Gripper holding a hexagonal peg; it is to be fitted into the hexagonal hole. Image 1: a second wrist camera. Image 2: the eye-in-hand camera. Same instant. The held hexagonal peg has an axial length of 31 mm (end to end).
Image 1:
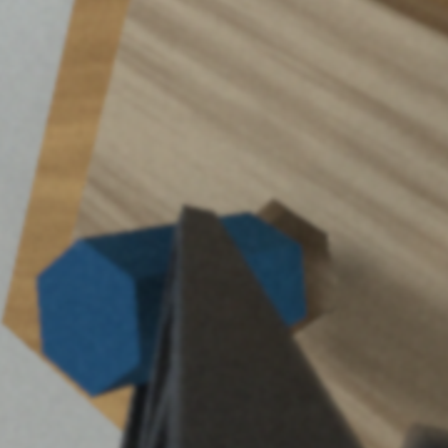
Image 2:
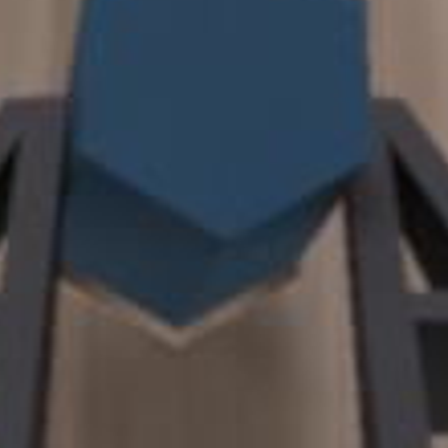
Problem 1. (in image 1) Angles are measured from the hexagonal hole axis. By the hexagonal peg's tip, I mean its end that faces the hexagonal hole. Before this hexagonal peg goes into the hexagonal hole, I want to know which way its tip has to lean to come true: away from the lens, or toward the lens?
Toward the lens
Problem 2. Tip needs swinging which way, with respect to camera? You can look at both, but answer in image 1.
Toward the camera.
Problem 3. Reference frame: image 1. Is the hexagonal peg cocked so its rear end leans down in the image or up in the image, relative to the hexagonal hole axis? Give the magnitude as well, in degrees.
up, 3°
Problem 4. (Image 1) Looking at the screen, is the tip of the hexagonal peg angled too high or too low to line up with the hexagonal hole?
Too low
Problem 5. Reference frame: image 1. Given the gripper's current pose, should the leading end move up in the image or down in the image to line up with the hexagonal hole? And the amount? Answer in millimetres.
0 mm
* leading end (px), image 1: (255, 279)
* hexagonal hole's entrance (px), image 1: (282, 269)
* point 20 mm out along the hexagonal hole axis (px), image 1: (181, 302)
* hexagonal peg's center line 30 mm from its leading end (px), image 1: (95, 316)
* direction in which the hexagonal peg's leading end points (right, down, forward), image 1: [0.66, -0.06, 0.75]
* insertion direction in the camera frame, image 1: [0.69, -0.13, 0.71]
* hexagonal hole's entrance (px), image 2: (179, 209)
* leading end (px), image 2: (178, 193)
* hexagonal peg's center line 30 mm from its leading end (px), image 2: (223, 80)
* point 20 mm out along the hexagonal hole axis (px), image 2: (175, 138)
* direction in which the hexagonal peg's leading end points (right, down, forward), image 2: [-0.09, 0.34, 0.94]
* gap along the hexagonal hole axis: 6 mm
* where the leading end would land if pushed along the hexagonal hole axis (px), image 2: (179, 212)
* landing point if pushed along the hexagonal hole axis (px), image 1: (283, 270)
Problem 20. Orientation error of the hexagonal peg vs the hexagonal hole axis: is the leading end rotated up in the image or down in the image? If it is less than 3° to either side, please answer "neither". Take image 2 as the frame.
neither
